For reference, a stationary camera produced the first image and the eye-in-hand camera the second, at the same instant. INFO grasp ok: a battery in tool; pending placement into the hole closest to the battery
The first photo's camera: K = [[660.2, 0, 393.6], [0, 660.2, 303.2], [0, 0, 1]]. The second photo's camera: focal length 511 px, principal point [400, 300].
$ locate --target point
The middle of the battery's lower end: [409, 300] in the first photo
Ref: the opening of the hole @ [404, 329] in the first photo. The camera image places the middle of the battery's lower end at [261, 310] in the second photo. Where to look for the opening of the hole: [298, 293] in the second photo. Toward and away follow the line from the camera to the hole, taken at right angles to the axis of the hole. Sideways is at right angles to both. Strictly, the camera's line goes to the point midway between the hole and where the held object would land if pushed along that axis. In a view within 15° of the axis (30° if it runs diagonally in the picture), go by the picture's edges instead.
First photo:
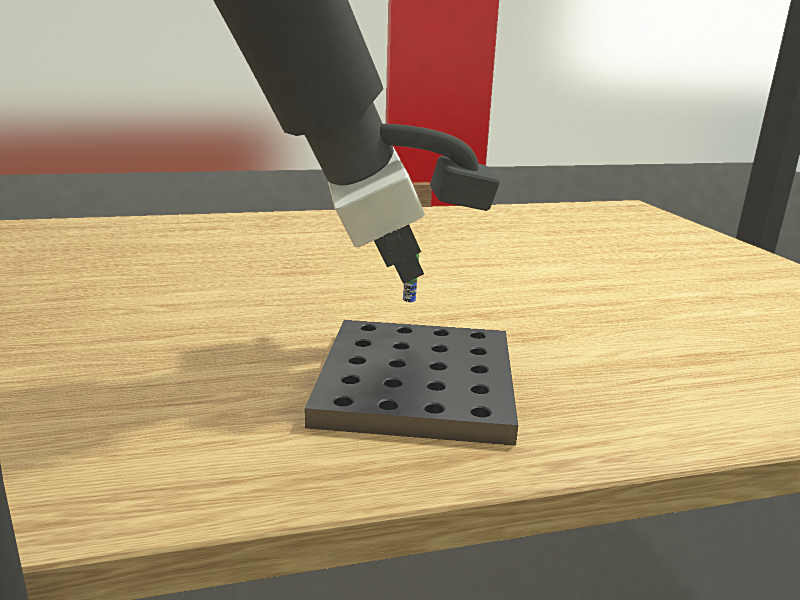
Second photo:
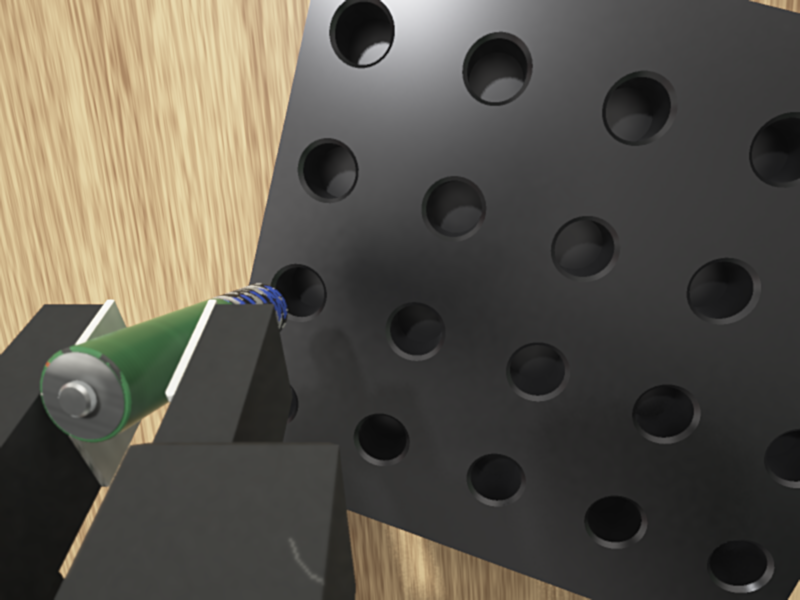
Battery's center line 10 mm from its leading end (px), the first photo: [410, 288]
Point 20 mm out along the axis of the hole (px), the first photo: [405, 307]
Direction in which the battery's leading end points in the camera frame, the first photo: [-0.06, 0.93, 0.37]
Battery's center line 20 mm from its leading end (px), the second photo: [205, 337]
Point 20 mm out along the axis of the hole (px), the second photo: [263, 313]
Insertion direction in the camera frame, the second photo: [0.16, -0.21, 0.96]
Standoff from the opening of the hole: 27.1 mm
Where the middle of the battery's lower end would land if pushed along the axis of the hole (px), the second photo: [309, 284]
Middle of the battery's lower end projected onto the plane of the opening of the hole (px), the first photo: [407, 331]

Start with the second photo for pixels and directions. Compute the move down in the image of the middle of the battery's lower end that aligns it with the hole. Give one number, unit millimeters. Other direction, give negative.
0.5

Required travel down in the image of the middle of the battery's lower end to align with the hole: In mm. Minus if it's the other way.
0.5

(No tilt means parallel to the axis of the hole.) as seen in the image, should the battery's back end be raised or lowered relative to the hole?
it should be lowered.

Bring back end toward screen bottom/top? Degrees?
Toward screen bottom, 1.5°

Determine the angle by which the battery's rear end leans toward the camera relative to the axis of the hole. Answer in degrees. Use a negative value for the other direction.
1.1

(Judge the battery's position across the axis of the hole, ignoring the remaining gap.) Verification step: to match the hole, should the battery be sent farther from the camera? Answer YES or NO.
YES

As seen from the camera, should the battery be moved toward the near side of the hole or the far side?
far
